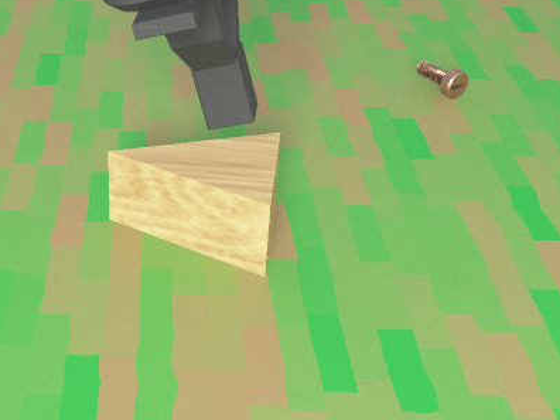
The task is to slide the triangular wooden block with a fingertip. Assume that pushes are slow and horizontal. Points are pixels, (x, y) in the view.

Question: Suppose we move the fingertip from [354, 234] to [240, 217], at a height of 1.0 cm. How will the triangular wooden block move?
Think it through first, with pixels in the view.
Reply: In the view, it goes mostly left.
The center of mass is at [217, 196]. Projected to the push's height, it's at [216, 213].
The push's line passes through the center of mass.
Pushing left, through the center of mass, slides it with almost no turn.
Answer: It slides along with almost no turn.
